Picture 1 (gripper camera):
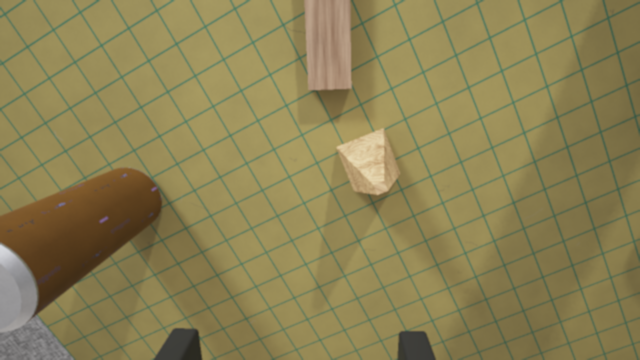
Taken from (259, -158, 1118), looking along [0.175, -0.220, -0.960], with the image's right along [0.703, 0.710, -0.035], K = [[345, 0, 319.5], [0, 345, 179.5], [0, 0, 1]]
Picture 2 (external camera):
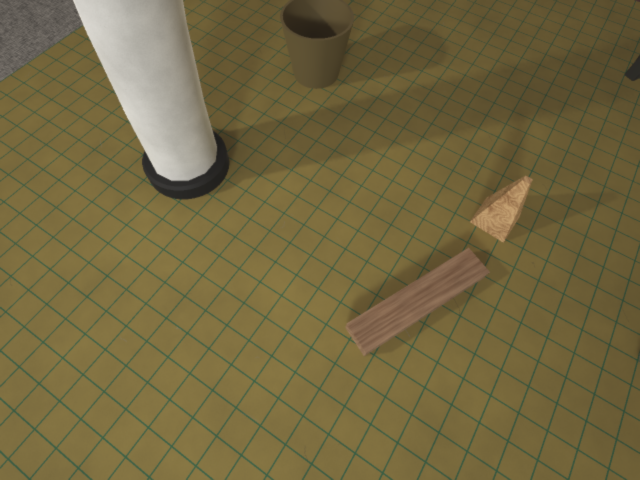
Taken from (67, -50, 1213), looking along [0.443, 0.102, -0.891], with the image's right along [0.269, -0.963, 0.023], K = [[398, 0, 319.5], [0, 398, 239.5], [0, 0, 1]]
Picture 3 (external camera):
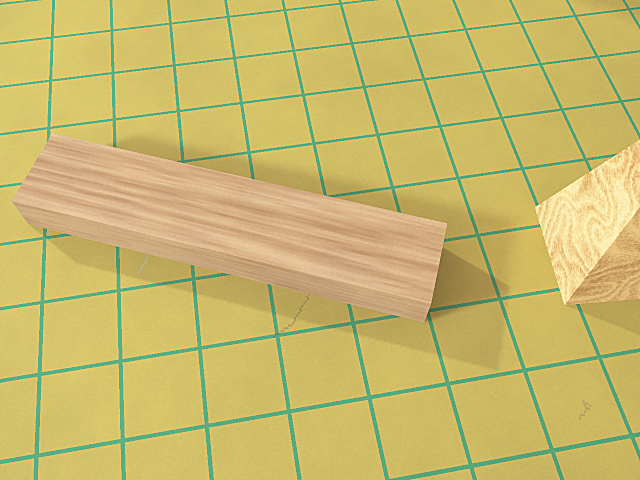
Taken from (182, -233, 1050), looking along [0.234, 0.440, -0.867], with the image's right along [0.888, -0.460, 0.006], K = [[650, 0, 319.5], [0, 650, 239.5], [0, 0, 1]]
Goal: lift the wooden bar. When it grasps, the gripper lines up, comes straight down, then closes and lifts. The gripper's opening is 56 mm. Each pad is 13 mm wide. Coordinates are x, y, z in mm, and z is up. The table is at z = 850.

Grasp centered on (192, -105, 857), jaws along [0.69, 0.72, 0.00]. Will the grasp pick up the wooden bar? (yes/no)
yes

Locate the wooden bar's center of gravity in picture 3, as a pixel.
(230, 223)
